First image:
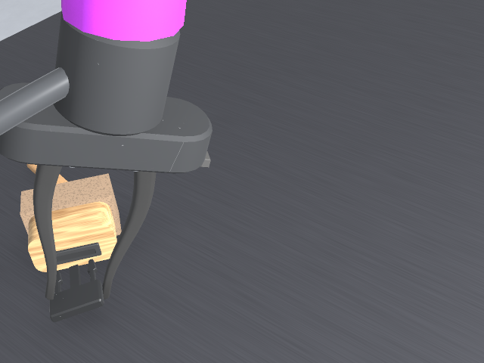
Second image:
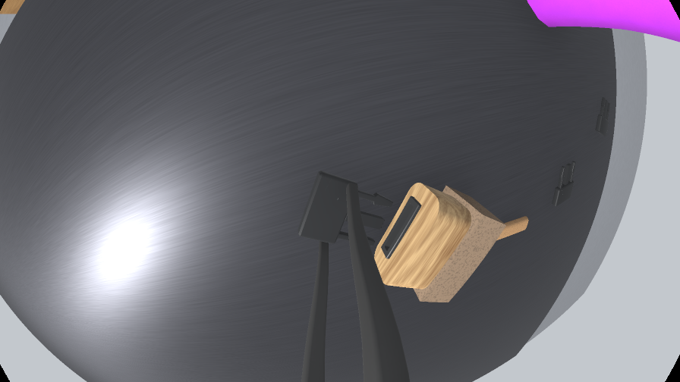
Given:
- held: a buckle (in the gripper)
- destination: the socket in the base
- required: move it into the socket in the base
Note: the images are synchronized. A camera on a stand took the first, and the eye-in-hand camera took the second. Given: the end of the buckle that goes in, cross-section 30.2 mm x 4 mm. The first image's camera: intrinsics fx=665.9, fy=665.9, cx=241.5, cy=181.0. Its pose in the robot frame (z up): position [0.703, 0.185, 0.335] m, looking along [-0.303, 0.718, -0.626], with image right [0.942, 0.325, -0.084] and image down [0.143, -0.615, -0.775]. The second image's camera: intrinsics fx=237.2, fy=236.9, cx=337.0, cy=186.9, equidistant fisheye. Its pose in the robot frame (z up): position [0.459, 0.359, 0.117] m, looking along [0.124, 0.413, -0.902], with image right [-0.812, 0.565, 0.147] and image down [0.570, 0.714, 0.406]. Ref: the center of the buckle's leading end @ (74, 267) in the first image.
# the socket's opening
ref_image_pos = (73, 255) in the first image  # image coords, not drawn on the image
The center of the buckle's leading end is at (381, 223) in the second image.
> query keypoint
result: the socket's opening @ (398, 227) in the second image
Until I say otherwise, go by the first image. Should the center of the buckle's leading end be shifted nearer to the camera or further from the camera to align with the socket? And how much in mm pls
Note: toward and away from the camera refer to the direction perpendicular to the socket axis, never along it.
Nearer, 0.5 mm
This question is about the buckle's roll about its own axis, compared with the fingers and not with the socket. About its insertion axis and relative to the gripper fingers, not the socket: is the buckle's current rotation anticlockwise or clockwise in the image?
anticlockwise
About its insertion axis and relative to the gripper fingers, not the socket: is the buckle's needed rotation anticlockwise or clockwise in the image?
clockwise
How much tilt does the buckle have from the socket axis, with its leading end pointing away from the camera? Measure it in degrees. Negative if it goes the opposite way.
2
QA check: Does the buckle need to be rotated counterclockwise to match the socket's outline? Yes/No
No
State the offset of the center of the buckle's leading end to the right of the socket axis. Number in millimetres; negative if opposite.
0.5
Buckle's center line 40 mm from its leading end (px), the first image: (77, 309)
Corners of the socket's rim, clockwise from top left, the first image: (49, 258), (94, 248), (96, 253), (51, 263)
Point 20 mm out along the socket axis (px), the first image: (74, 276)
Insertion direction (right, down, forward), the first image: [-0.23, -0.60, 0.77]
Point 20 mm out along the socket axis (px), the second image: (367, 219)
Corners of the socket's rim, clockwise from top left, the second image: (410, 202), (413, 206), (386, 251), (384, 246)
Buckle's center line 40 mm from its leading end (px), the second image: (312, 204)
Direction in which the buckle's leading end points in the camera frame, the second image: [0.91, 0.28, 0.31]
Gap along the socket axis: 10.9 mm
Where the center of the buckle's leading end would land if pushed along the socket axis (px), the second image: (397, 227)
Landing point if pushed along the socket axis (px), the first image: (74, 256)
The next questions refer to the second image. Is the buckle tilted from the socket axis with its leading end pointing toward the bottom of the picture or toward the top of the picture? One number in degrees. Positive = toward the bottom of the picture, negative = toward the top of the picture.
-1
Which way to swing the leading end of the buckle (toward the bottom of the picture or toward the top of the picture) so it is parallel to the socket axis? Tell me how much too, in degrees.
Down, 1°
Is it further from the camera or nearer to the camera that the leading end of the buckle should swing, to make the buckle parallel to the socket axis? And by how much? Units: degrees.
Nearer, 1°
